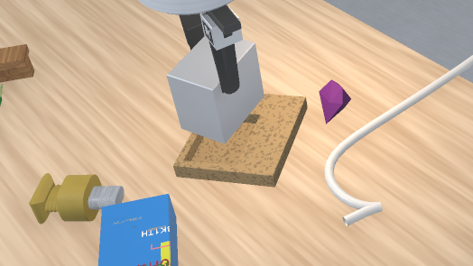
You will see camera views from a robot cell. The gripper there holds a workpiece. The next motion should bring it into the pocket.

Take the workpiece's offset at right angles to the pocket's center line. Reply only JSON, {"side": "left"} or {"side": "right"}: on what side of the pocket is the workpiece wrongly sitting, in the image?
{"side": "right"}
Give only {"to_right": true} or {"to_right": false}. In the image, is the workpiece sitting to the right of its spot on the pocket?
{"to_right": true}
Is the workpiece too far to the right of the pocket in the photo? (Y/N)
Y
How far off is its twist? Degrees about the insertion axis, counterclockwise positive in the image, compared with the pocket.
-14.3
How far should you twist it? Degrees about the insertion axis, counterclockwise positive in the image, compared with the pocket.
+14.3
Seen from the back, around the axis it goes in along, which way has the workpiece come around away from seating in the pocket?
Clockwise
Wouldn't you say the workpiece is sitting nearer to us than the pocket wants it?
No
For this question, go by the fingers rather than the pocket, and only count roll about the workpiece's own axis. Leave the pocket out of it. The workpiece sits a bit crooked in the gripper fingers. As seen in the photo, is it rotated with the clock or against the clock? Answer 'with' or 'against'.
against
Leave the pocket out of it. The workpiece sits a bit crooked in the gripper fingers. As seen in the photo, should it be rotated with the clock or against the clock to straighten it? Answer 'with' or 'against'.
with
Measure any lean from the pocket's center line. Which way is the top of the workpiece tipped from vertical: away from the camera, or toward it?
toward
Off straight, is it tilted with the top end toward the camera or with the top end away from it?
Top toward
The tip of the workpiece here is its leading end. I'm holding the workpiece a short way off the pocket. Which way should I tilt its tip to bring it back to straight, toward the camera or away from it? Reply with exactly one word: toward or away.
toward
